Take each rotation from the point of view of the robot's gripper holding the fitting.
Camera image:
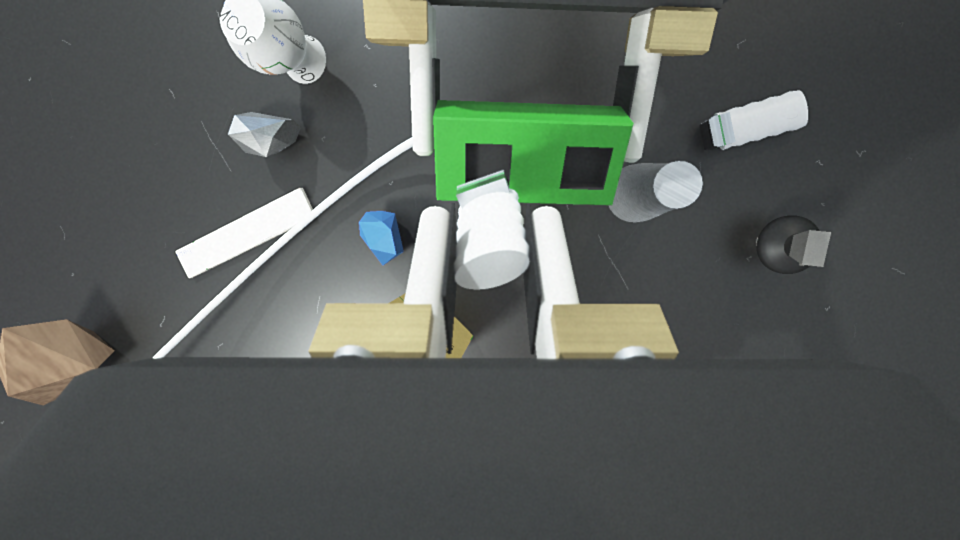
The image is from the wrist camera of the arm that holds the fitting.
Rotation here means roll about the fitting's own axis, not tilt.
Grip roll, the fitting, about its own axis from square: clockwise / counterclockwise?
Counterclockwise
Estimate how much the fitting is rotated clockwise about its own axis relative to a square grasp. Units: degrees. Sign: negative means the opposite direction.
-19
